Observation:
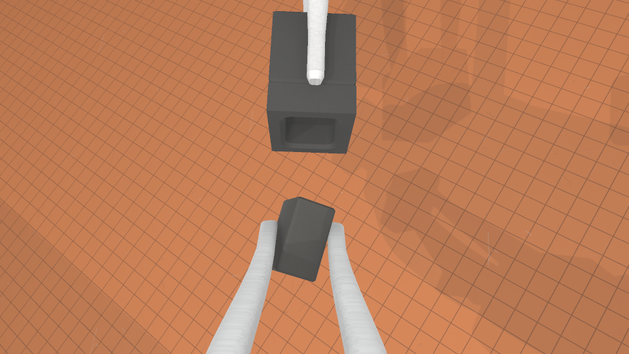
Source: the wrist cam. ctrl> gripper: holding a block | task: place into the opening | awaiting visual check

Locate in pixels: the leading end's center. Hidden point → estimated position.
(309, 204)

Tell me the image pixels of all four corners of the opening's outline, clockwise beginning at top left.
(283, 118), (339, 120), (334, 148), (284, 146)

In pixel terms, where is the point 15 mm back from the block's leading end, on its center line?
(298, 241)

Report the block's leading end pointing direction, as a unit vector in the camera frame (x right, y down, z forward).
[0.28, -0.94, 0.21]

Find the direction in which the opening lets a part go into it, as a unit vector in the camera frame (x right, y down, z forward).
[0.03, -0.94, 0.33]

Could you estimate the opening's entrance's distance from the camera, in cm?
18.7 cm

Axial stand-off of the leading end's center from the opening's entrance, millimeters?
25.5 mm

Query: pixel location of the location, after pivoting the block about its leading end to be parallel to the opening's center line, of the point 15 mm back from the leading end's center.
(307, 242)

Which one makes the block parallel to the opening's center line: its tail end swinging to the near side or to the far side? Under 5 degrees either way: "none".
near side

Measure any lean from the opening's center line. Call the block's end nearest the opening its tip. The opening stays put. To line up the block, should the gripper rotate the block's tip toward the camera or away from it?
Rotate the tip 7° away from the camera.

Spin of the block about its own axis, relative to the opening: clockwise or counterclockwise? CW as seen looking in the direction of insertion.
clockwise

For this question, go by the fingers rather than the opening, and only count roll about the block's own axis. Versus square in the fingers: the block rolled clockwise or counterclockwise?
clockwise

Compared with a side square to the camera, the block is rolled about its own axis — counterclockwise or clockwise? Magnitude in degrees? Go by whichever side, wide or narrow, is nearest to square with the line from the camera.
16 degrees clockwise

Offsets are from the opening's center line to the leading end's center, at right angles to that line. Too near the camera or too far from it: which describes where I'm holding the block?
Too far from it.

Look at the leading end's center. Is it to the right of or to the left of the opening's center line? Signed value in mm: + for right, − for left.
0.5
